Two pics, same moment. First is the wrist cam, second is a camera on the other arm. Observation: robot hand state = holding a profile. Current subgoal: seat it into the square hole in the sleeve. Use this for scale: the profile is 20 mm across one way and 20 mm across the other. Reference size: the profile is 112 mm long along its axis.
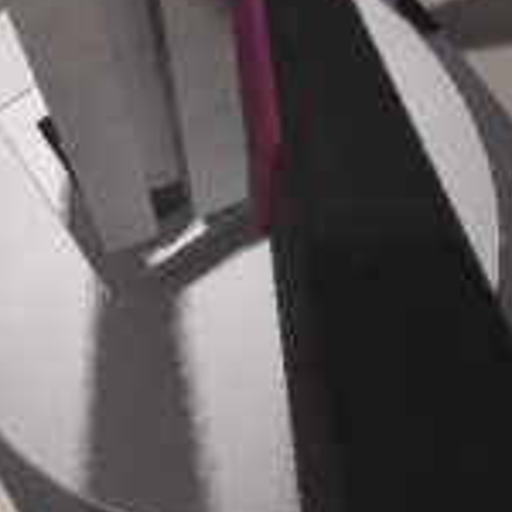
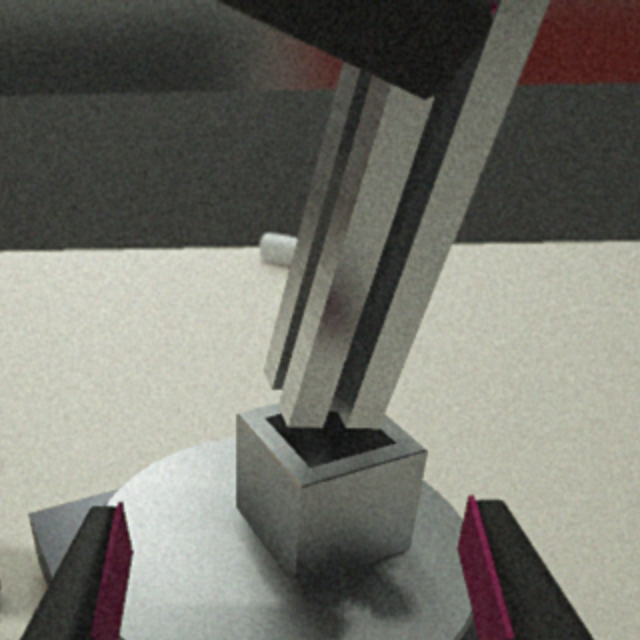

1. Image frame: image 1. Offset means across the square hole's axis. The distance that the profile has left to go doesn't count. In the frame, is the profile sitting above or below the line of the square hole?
Below
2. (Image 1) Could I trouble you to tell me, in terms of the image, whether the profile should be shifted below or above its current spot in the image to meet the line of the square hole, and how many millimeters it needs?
Above, 2.5 mm
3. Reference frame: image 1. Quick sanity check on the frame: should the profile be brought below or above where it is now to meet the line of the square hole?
Above
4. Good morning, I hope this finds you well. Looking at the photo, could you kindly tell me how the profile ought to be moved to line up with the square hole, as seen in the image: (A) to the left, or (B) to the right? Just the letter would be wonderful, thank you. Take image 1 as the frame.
A
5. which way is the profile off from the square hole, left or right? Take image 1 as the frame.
right
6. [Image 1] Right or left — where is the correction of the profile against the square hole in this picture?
Left
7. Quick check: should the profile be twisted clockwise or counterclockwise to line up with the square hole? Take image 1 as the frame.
counterclockwise
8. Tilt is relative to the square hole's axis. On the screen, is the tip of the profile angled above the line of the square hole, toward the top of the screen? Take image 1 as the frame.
No
